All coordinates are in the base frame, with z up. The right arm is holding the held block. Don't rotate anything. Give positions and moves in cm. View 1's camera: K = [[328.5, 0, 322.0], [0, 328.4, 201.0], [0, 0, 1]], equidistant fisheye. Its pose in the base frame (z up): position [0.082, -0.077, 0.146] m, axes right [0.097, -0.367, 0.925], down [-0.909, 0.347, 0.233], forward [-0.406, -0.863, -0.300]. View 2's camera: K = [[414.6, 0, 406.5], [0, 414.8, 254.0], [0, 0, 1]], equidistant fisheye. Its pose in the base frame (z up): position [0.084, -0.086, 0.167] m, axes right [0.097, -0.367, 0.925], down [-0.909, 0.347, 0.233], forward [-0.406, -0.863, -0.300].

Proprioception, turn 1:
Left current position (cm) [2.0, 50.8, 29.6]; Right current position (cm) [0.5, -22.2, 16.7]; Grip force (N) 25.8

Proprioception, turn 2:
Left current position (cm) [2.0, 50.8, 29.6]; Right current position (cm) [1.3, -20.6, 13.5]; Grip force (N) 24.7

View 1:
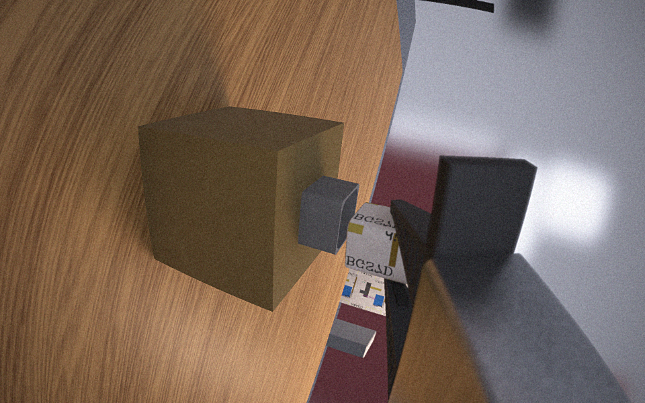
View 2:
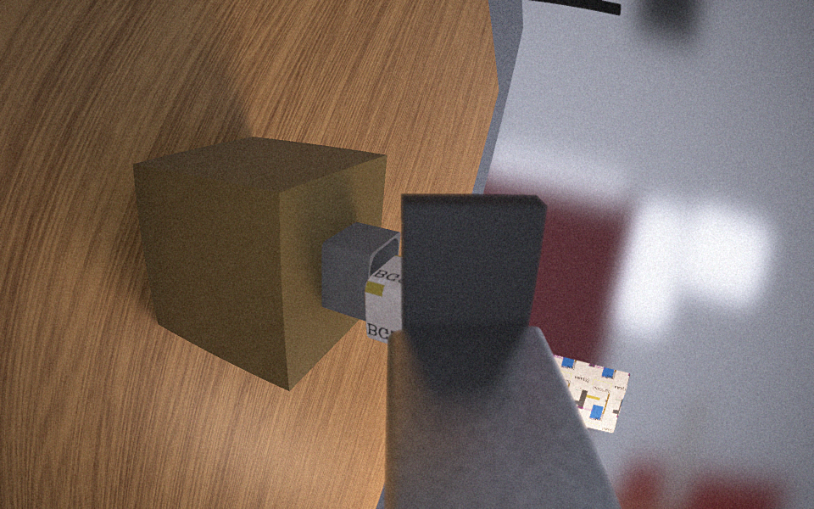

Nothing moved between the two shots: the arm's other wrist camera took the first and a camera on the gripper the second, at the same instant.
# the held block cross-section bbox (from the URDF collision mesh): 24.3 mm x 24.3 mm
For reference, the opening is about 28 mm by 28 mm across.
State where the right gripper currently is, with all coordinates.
[1.3, -20.6, 13.5]
